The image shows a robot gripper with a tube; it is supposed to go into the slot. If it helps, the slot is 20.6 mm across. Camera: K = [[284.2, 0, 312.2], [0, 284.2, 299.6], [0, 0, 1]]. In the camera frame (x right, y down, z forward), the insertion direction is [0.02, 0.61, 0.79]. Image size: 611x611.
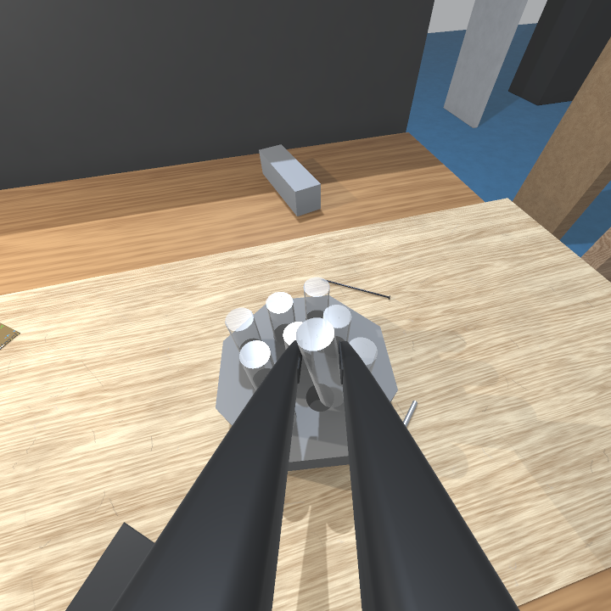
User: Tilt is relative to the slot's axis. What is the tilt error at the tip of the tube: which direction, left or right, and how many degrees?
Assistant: Right, 8°
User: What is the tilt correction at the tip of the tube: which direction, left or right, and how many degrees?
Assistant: Left, 8°
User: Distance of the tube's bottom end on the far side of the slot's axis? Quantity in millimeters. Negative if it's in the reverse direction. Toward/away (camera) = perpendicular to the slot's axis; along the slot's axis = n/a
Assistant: 1.1
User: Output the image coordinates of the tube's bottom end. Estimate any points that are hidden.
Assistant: (332, 394)
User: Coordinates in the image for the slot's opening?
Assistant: (320, 397)
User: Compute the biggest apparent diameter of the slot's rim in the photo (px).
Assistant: 28 px
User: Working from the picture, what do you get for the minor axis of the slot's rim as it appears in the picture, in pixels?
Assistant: 28 px
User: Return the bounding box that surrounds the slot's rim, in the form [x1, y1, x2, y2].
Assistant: [306, 383, 333, 411]
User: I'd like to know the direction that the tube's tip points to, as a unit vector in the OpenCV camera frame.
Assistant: [0.17, 0.63, 0.76]
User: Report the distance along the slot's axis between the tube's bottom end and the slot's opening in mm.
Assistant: 4.7 mm
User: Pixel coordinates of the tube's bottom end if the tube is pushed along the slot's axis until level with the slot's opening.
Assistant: (332, 396)
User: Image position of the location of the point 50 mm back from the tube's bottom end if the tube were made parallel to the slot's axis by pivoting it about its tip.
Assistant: (335, 364)
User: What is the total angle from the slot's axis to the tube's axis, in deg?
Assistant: 8°
